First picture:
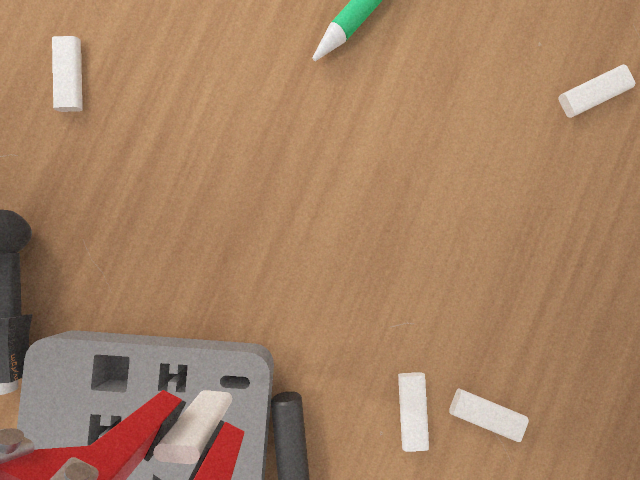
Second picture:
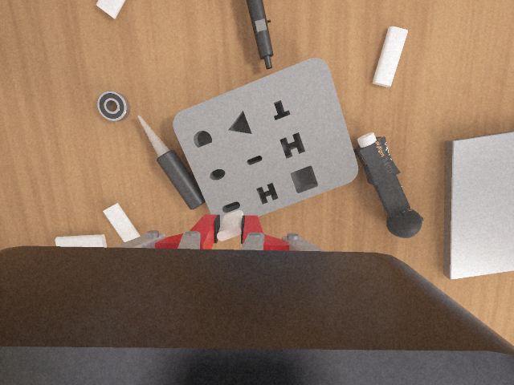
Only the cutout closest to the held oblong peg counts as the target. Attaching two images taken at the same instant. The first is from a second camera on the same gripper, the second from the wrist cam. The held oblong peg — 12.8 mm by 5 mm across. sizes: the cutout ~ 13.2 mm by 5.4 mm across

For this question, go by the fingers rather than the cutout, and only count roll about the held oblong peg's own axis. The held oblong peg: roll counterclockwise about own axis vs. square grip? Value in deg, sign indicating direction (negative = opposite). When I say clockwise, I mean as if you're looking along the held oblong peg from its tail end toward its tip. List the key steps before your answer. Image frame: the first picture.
Across its tip, its midline runs from x=198, y=396 to x=232, y=399
Square in the fingers, that would run from x=200, y=390 to x=230, y=405
So it's rolled about 22° counterclockwise
So: 22

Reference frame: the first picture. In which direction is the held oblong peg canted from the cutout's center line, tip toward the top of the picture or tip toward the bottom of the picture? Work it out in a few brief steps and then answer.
Tip at x=215, y=397
30 mm back along its center line: x=183, y=443
If it were straight, that would be at x=185, y=439
The difference has a component of 4.0 px toward the bottom of the picture
At about 3.5 px/mm, that's 4.0 / 3.5 = 1.1 mm
Its tail end leans asin(1.1 / 30) = 2° that way, so its tip points toward the top of the picture
So: Up
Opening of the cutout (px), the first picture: x=234, y=382
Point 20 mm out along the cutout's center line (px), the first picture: x=222, y=401
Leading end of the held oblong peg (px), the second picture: x=233, y=216
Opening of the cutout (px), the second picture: x=231, y=207
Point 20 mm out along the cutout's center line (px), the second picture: x=228, y=215
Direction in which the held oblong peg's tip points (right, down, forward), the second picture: [-0.02, -0.19, 0.98]
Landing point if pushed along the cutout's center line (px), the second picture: x=235, y=207
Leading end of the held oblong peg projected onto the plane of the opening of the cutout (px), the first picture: x=228, y=378

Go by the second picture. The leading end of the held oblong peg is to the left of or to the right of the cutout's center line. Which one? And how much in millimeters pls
Right, 3.0 mm

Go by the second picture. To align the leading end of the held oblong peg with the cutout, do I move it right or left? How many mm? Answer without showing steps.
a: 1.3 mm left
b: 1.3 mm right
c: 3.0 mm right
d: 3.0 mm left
d
